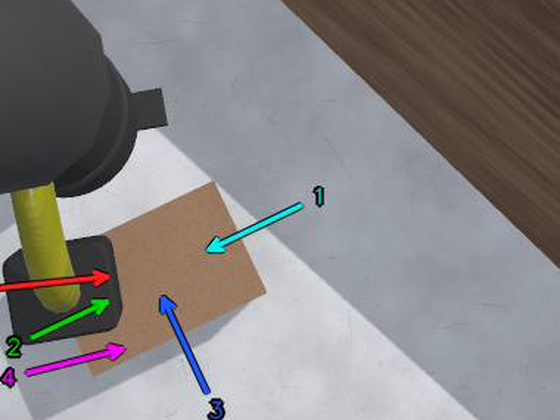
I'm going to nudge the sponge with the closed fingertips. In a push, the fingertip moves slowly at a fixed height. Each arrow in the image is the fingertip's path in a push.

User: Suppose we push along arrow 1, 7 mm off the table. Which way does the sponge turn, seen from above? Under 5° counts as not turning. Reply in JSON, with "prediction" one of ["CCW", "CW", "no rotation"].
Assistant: {"prediction": "no rotation"}
